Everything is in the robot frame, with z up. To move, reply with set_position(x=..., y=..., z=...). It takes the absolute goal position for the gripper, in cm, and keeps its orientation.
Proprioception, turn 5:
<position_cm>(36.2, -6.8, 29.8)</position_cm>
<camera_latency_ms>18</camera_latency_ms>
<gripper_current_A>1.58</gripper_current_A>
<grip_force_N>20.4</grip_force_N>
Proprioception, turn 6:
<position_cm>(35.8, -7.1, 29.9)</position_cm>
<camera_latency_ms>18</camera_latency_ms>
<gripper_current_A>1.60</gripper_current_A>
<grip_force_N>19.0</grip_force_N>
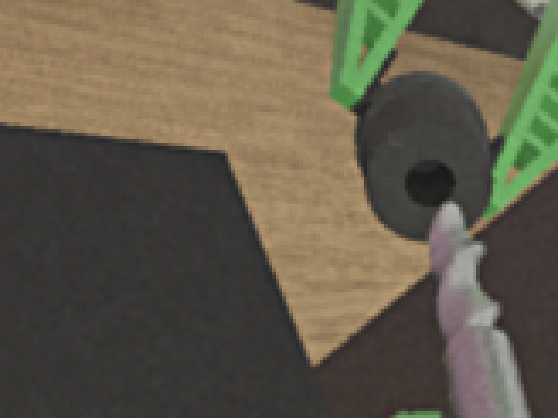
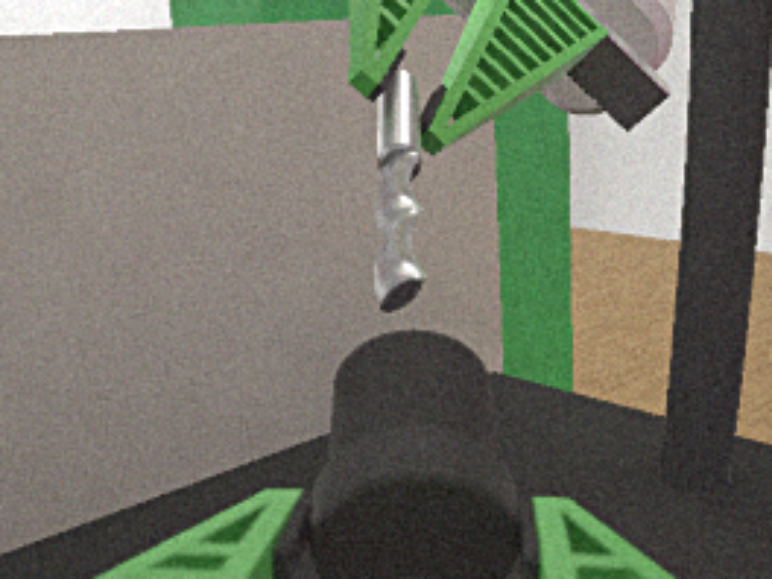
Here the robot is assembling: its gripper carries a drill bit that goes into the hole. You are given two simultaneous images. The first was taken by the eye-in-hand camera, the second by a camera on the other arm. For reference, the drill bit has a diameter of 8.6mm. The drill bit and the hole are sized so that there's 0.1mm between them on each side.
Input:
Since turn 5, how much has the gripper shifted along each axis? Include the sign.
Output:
(-0.4, -0.3, 0.1)

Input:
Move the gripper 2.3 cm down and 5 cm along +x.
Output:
set_position(x=40.8, y=-7.1, z=27.6)
